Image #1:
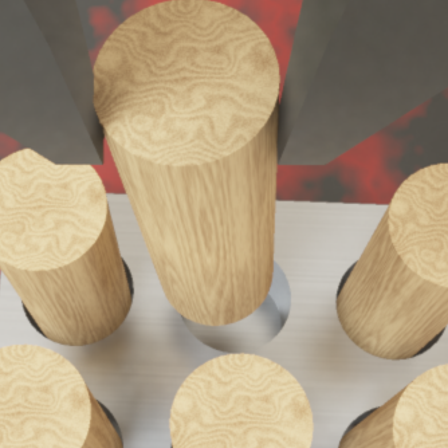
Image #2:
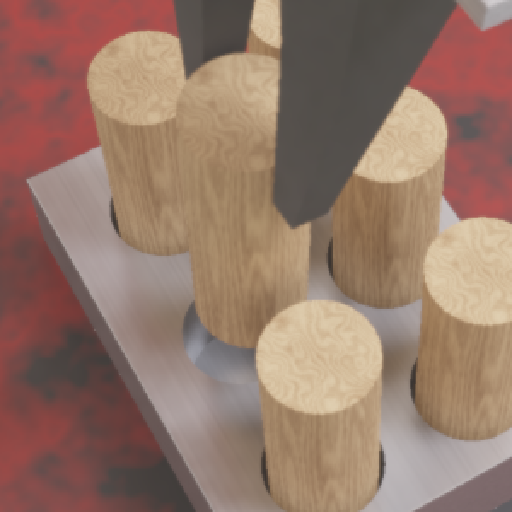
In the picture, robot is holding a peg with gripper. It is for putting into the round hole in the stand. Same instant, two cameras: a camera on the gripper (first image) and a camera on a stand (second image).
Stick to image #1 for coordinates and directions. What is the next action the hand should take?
Swing the peg's upper end 4.3 degrees right, pivoting on its tip. Move the peg 5.3 mm right and 1.6 mm to the far side. Then slide it straight in.
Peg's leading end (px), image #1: (216, 270)
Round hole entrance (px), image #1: (234, 297)
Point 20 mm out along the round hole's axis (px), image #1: (238, 274)
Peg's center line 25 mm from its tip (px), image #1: (210, 233)
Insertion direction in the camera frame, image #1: [0.00, 0.29, 0.96]
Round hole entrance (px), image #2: (241, 329)
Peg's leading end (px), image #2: (251, 295)
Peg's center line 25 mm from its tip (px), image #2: (249, 249)
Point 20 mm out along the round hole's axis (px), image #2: (237, 291)
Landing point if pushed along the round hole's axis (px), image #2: (256, 344)
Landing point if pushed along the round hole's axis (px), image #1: (214, 300)
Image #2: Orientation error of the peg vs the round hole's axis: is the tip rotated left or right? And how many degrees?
1.6 degrees left
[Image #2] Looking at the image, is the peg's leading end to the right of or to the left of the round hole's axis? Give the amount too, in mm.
3.1 mm right
